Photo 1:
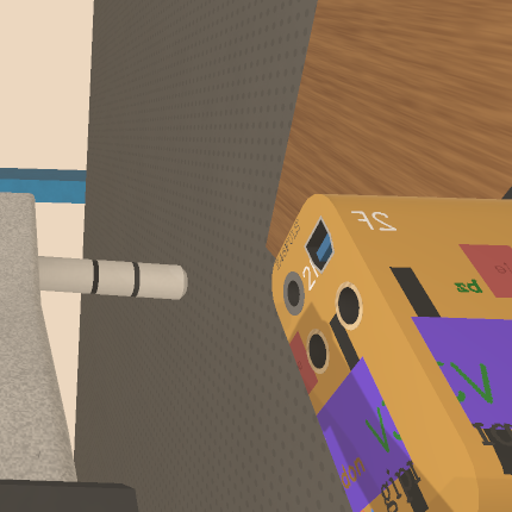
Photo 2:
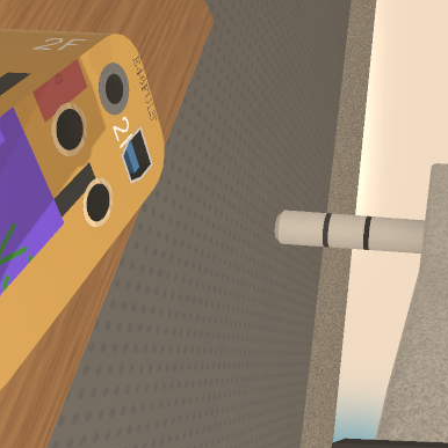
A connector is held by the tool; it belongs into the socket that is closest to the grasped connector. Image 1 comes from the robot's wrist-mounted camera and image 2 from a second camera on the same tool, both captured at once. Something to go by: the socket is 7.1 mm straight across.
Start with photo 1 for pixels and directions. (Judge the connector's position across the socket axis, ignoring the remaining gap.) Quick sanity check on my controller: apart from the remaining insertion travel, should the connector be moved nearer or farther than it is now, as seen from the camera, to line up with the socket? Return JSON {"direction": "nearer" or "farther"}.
{"direction": "farther"}

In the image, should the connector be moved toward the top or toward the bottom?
Bottom

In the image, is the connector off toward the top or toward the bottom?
Top

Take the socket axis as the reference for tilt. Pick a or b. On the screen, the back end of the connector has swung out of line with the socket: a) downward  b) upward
b

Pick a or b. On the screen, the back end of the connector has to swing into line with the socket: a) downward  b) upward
a

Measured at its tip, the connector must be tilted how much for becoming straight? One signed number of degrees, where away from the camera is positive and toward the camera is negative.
-1.8°

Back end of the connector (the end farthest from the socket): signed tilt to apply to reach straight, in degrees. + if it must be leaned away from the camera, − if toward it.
1.8°
